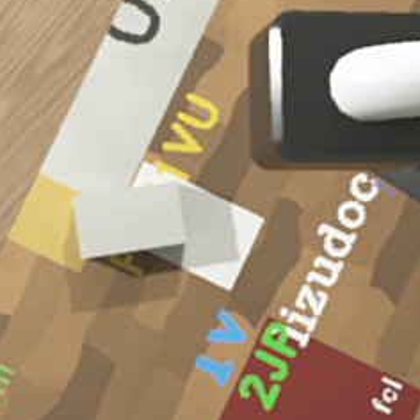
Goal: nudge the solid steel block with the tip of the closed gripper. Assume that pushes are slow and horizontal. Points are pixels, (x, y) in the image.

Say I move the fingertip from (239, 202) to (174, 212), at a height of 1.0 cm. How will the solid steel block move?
It slides along with almost no turn.

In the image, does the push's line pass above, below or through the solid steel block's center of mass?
Through it
